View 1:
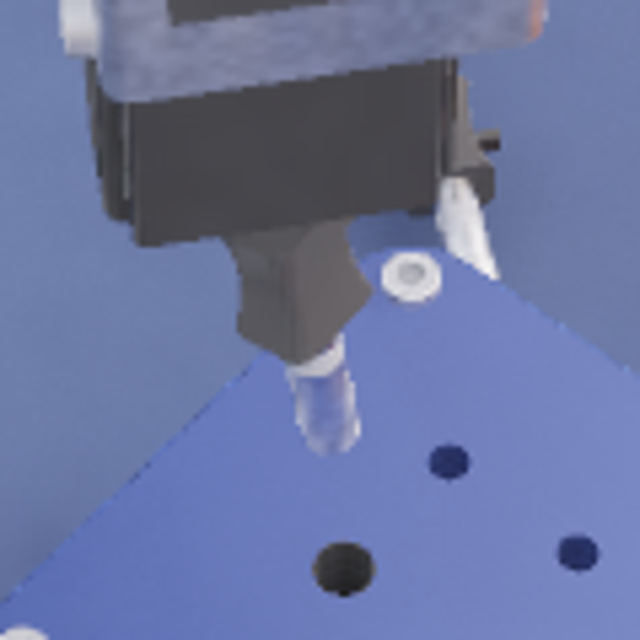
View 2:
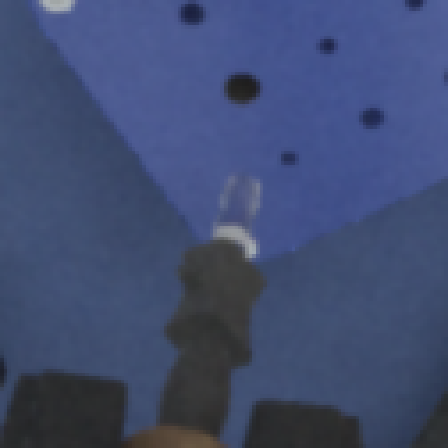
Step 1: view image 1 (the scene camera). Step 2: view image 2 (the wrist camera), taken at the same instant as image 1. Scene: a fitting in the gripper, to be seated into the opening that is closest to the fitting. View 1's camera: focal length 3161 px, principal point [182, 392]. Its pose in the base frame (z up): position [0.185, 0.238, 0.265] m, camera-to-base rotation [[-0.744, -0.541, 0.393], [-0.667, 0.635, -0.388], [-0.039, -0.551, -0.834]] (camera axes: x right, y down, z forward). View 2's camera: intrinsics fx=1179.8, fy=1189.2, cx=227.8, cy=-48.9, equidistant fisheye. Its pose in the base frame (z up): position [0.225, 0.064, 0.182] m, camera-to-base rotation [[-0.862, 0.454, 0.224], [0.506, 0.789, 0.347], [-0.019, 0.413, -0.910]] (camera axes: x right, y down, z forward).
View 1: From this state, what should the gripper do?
Tilt the fitting's rear end 8° right and 5° towards the camera, pivoting on its tip. Shift the fitting 1 mm right and 1 mm away from the camera. Then push it straight in.
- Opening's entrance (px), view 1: [344, 568]
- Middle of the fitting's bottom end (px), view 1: [331, 433]
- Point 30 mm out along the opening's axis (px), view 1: [345, 364]
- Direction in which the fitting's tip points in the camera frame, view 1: [0.17, 0.62, 0.76]
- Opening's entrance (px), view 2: [242, 88]
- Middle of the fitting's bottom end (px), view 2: [242, 186]
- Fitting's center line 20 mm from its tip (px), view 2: [217, 301]
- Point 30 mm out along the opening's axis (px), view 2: [239, 219]
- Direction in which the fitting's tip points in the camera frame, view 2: [0.15, -0.49, 0.86]
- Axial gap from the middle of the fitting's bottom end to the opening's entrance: 22 mm
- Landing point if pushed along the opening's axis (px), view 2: [244, 96]
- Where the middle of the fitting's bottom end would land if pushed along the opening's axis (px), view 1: [331, 575]

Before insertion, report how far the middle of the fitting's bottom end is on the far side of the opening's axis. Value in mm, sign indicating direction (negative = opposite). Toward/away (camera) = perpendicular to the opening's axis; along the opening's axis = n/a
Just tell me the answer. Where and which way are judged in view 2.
1
